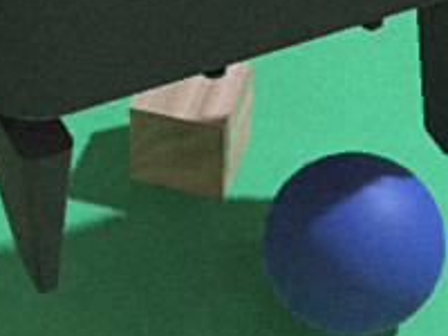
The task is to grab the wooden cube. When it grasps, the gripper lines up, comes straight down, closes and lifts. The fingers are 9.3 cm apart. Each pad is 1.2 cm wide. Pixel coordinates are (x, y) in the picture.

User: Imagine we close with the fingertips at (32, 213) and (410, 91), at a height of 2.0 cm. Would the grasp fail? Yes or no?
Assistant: Yes
